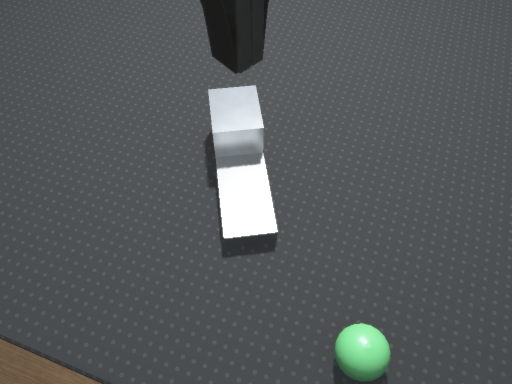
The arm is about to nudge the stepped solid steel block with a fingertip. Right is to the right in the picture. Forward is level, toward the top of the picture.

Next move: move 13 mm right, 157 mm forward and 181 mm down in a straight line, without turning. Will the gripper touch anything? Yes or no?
Yes
